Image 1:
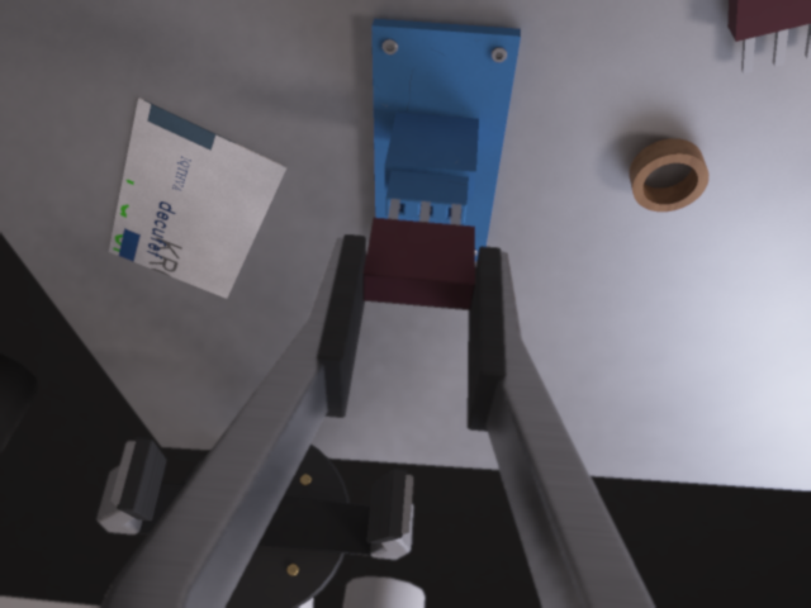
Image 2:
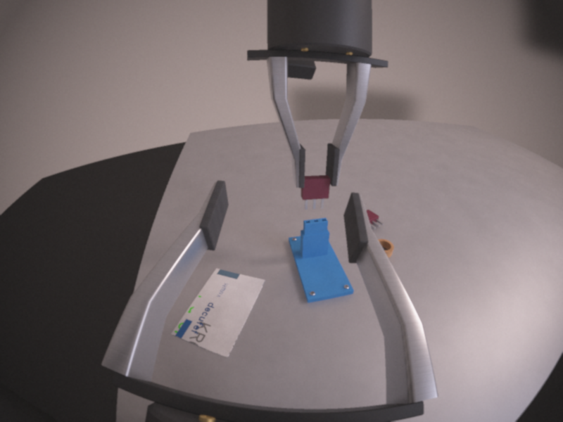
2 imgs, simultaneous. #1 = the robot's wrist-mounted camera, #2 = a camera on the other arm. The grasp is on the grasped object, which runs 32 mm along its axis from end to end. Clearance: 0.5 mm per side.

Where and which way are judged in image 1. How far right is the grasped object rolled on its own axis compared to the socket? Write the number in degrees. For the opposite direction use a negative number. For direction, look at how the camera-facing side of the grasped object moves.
1
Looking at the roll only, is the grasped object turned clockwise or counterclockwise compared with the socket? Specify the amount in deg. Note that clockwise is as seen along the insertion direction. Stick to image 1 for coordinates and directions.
Clockwise, 1°
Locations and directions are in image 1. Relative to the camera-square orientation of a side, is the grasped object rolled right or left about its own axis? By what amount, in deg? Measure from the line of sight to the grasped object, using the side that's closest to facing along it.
0°
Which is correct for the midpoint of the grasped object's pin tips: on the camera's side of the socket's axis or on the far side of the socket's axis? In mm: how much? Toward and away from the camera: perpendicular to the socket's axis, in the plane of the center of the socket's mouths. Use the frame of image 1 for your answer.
Camera's side, 8.9 mm
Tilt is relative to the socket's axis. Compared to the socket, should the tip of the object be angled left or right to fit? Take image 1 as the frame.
Right.
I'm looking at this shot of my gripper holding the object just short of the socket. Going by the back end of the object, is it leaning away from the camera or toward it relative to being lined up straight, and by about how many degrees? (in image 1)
Toward the camera, 2°
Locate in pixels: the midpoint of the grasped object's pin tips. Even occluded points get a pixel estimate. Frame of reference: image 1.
(425, 205)
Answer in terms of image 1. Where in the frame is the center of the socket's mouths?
(425, 211)
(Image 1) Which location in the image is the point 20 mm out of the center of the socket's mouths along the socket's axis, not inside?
(418, 260)
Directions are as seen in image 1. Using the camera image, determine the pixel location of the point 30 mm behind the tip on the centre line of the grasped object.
(418, 286)
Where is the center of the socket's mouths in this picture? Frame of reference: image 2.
(315, 220)
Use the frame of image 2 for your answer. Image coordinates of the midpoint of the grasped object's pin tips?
(313, 208)
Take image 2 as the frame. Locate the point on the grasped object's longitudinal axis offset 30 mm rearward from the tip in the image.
(315, 179)
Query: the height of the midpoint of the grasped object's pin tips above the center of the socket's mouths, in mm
8.4 mm
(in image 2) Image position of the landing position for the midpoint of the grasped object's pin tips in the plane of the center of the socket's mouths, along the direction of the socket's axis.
(313, 215)
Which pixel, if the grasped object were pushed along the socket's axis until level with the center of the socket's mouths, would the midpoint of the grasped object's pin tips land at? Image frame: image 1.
(428, 185)
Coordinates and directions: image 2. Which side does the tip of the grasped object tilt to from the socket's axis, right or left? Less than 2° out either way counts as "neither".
neither
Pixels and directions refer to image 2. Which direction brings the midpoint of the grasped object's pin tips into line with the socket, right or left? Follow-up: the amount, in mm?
Right, 2.4 mm
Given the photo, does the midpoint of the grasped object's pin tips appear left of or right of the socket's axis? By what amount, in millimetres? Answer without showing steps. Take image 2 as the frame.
Left, 2.4 mm
